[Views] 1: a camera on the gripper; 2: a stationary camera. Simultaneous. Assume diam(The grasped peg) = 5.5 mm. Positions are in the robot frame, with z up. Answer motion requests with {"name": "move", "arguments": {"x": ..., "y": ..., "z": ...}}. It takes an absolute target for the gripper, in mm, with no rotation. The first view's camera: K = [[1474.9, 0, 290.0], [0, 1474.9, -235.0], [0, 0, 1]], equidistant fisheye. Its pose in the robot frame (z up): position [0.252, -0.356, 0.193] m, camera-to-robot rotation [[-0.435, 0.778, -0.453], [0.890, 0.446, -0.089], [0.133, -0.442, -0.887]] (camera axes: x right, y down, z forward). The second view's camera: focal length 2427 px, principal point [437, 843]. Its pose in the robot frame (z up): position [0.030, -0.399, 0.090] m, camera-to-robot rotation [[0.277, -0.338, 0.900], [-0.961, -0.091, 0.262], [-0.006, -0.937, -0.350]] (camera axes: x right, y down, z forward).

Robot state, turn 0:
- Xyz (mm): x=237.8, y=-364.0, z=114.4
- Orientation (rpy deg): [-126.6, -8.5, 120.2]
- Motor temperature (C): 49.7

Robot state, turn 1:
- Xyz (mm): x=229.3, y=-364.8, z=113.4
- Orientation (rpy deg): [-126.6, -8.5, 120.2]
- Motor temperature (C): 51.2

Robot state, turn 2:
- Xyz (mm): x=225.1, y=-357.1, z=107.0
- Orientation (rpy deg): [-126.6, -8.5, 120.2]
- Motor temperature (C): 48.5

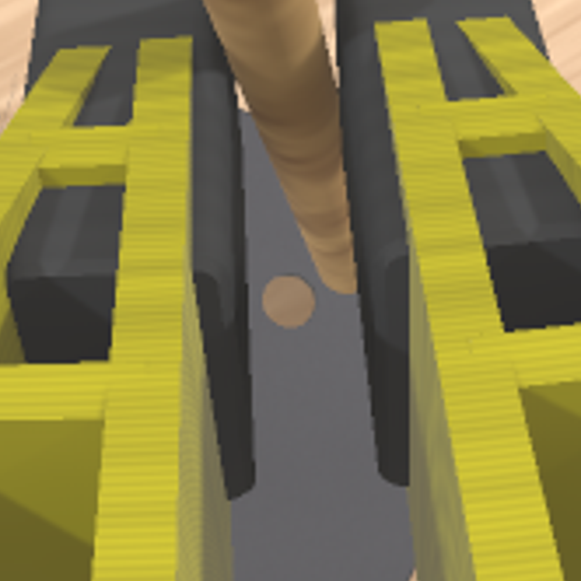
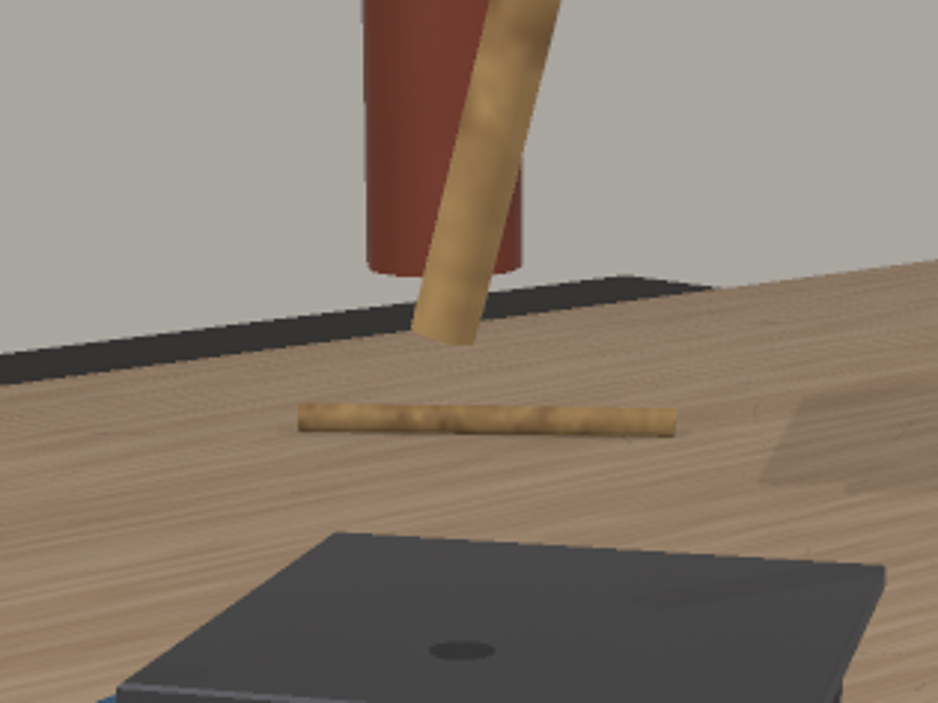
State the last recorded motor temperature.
48.5 C
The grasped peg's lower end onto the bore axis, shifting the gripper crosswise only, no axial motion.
{"name": "move", "arguments": {"x": 226.3, "y": -358.3, "z": 107.0}}
